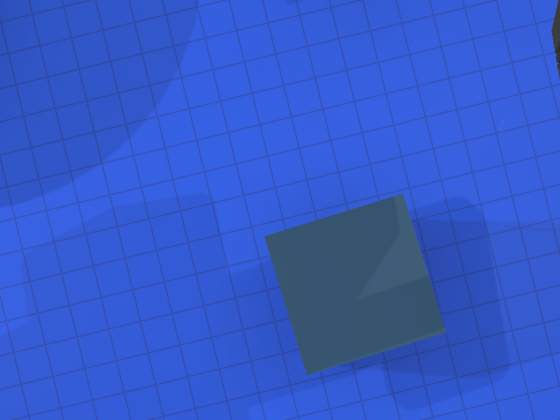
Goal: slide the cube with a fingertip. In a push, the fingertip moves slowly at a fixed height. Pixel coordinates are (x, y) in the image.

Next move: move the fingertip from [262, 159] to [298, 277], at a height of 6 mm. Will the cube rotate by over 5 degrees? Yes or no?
Yes
